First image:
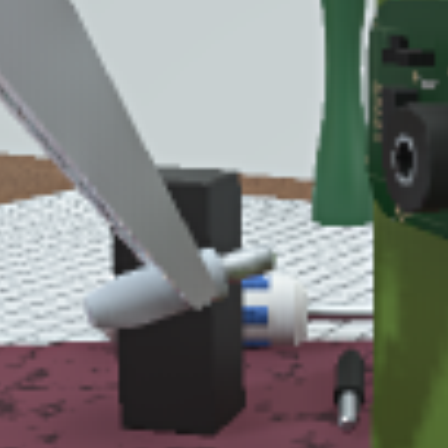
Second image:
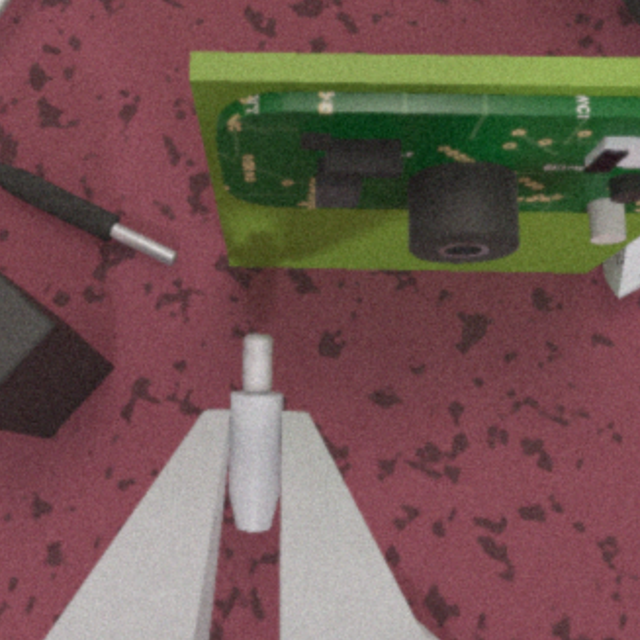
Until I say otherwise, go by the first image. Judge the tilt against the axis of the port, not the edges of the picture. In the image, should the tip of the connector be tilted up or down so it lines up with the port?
down

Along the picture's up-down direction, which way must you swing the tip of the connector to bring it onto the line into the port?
Downward

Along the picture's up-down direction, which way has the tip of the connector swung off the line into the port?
Upward

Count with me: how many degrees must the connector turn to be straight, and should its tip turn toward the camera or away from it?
2.7 degrees, away from the camera.

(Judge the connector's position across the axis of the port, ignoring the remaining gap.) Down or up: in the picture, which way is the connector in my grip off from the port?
down

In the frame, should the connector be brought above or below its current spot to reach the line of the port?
Above

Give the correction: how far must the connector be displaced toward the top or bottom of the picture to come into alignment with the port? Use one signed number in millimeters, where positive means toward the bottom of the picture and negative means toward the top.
-15.1 mm

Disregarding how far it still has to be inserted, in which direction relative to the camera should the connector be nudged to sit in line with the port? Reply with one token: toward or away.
toward
